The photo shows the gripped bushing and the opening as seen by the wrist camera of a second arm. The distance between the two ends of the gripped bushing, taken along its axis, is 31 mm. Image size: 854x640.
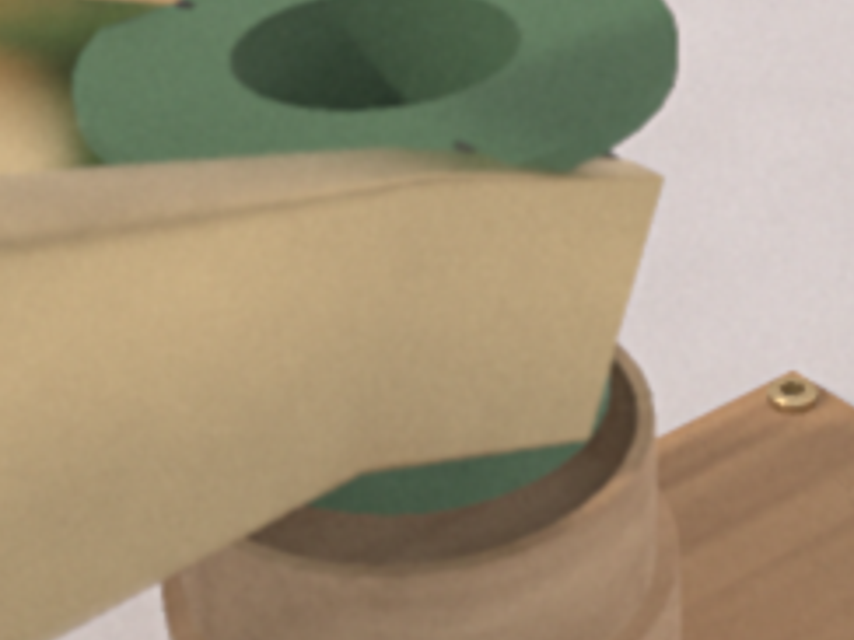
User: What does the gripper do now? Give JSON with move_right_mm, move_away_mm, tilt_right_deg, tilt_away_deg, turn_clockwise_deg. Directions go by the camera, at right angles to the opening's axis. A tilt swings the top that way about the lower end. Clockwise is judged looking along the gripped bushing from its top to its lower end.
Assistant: {"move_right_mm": -0.5, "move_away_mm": -0.9, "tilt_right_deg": 0, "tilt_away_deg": 0, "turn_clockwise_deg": 0}
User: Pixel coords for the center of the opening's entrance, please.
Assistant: (405, 417)
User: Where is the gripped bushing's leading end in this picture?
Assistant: (409, 391)
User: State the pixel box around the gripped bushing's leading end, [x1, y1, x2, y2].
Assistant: [212, 287, 609, 515]
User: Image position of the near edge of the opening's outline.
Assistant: (419, 564)
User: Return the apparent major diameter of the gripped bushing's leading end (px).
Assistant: 399
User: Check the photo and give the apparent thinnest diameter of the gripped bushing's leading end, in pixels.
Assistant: 224
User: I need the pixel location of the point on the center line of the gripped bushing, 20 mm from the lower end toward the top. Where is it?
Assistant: (388, 179)
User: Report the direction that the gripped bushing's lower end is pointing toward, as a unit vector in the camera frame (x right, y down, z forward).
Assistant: [0.07, 0.82, 0.57]
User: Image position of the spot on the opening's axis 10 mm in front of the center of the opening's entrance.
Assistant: (395, 316)
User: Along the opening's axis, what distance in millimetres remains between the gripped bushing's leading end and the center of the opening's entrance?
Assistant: 1.9 mm
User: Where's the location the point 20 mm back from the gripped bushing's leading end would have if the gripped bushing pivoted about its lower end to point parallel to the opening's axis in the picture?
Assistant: (389, 180)
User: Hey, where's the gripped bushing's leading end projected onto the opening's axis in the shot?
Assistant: (403, 398)
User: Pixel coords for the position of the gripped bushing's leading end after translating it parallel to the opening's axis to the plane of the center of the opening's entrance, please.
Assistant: (411, 410)
